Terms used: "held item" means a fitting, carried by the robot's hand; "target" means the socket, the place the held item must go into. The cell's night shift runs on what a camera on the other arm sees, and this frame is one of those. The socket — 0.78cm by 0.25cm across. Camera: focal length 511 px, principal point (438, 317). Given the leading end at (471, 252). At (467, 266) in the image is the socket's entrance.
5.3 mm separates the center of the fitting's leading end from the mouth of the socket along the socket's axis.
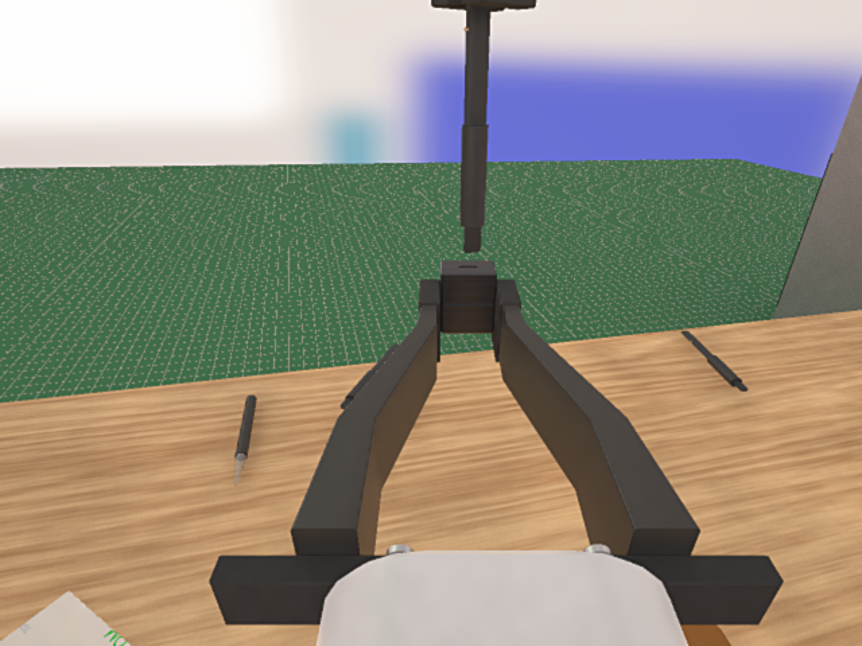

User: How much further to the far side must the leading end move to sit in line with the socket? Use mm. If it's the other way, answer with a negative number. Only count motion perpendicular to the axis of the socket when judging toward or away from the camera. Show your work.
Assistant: Leading end at (471, 252), socket at (467, 266)
Gap along the axis ≈ 5.3 mm
Pushed straight in, it lands at (470, 266)
Its miss has a component of 0.7 px to the far side
Scale that way ≈ 1.0 px/mm
Offset = 0.7 / 1.0 = 0.7 mm
Answer: -0.7

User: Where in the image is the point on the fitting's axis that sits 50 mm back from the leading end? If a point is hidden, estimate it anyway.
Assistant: (475, 97)

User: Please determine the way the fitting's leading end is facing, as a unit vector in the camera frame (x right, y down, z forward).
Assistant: [0.00, 0.90, 0.45]

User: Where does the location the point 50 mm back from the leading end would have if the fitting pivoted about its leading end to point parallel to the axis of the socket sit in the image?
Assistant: (475, 97)

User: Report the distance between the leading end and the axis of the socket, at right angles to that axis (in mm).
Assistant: 1.3 mm
